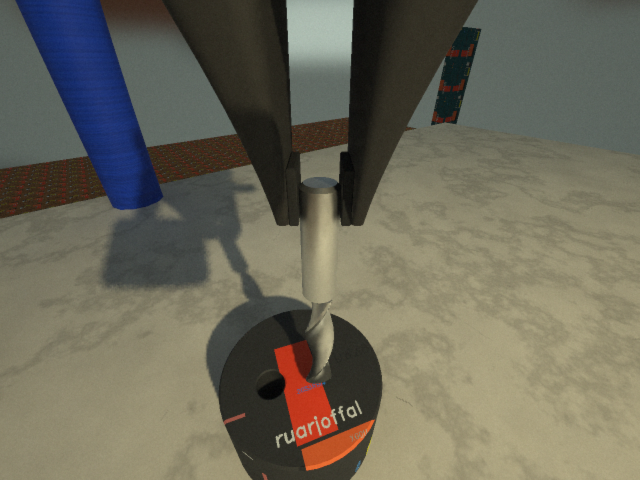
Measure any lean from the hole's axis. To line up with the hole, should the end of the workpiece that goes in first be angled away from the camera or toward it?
away
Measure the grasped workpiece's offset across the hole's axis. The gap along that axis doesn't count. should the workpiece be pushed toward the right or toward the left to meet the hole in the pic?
toward the left
